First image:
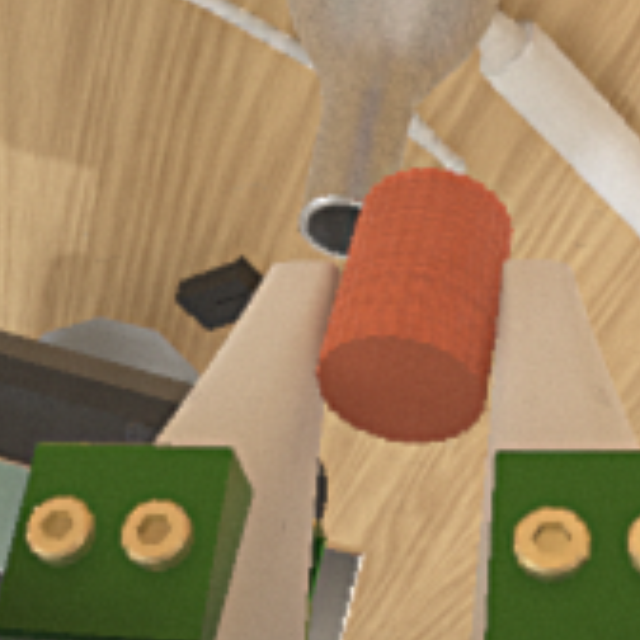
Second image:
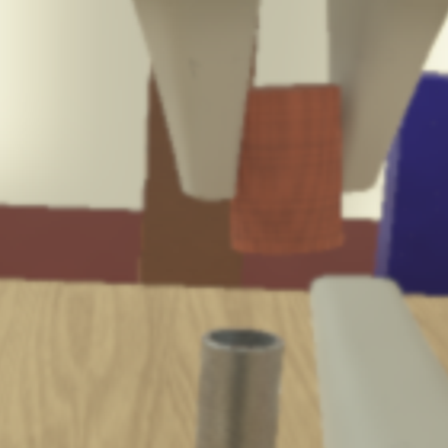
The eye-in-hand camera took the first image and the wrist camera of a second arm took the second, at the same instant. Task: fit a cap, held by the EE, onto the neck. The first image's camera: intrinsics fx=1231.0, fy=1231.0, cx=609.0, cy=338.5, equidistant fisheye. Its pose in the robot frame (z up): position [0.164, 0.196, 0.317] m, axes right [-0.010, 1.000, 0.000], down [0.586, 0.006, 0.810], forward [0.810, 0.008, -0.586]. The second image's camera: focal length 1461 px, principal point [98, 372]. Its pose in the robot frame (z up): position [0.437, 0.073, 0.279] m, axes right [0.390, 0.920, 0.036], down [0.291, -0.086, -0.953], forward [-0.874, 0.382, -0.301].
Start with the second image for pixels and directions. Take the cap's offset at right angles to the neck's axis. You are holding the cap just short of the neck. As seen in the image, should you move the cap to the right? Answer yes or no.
No
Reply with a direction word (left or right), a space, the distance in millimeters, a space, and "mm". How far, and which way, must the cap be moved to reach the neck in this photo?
left 5.1 mm
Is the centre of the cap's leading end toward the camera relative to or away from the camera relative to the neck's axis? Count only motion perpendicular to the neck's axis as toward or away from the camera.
Away
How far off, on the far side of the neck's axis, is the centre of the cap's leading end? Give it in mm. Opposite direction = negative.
+16.7
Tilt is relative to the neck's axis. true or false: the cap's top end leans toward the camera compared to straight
false
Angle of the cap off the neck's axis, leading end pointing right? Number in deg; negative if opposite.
+6
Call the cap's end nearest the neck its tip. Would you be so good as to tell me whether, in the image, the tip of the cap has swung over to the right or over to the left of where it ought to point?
It has swung 6° over to the right.
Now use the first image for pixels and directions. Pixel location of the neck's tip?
[345, 230]
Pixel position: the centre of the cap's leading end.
[436, 225]
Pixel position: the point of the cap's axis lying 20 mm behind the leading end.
[403, 374]
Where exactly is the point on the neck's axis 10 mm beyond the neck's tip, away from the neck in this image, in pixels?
[333, 298]
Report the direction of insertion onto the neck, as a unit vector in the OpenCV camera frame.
[0.00, -0.81, 0.59]
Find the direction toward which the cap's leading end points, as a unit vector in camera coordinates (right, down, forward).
[0.06, -0.75, 0.66]
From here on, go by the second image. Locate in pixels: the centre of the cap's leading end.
[287, 244]
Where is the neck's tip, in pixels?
[243, 338]
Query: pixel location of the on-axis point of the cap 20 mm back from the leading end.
[283, 103]
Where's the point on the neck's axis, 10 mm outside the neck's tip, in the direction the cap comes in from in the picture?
[248, 266]
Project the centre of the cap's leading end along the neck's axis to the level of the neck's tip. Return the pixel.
[282, 309]
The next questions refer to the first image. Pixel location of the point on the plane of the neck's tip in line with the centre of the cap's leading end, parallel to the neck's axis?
[444, 158]
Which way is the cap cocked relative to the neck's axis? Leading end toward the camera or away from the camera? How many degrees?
Away, 4 deg
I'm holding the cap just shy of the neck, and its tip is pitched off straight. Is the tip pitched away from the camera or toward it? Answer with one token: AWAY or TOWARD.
AWAY
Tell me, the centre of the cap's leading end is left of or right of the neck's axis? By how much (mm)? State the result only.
Right, 9.9 mm
